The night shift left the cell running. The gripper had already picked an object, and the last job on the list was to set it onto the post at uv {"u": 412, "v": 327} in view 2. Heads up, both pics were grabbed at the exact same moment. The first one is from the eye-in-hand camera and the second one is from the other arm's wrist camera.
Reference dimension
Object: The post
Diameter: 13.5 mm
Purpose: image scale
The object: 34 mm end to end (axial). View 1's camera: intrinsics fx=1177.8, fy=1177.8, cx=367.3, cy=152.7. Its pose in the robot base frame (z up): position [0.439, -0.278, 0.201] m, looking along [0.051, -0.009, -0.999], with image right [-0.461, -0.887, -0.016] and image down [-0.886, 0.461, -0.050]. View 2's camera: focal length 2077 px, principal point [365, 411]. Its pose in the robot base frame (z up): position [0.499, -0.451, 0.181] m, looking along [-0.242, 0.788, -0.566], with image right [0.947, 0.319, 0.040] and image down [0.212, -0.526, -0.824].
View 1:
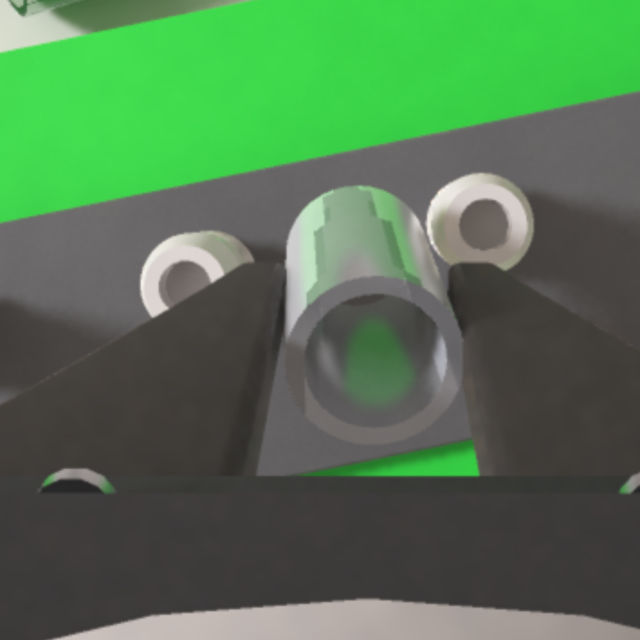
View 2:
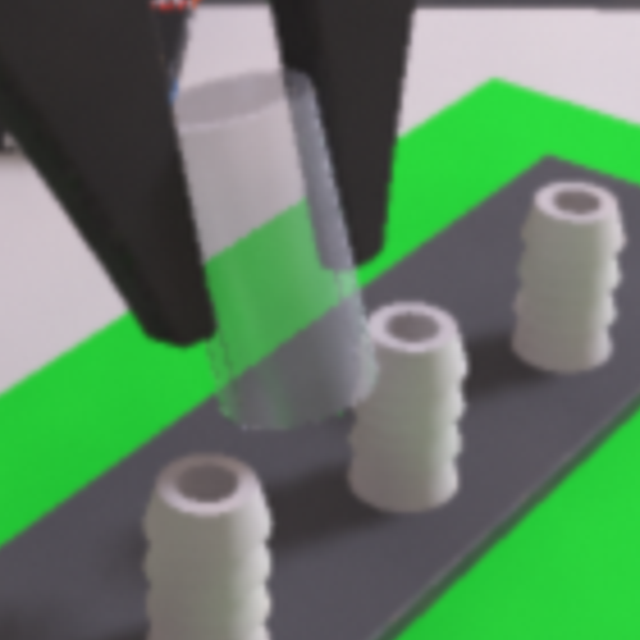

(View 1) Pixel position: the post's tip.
[184, 287]
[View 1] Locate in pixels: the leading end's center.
[356, 253]
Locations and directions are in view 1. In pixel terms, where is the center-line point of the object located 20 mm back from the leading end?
[366, 309]
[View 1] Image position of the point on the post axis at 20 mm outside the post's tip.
[153, 298]
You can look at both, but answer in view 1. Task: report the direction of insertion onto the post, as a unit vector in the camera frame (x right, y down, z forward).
[0.02, 0.05, 1.00]
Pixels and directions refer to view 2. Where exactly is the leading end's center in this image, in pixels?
[300, 392]
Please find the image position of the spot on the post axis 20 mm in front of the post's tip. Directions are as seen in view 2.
[421, 176]
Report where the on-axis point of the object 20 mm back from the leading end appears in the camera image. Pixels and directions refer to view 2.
[258, 225]
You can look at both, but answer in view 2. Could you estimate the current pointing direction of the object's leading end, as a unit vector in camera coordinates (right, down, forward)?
[0.21, 0.88, 0.43]
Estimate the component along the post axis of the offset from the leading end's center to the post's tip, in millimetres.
2.6
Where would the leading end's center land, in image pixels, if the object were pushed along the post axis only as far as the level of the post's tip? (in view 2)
[300, 411]
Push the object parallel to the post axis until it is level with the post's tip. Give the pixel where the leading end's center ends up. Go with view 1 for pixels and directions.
[357, 252]
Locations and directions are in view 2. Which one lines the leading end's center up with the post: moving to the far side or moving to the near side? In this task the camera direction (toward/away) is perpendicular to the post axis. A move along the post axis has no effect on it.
far side
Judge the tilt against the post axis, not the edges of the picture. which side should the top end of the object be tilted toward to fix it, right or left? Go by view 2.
right
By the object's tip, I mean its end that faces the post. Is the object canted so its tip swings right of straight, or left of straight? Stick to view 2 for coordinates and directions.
Right
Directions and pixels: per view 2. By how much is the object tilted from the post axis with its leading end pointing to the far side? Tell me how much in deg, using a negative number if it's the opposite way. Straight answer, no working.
-8
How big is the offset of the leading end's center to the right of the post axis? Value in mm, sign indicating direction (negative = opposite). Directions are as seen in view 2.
-12.4
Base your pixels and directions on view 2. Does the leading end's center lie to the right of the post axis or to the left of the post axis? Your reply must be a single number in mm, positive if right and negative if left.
-12.4
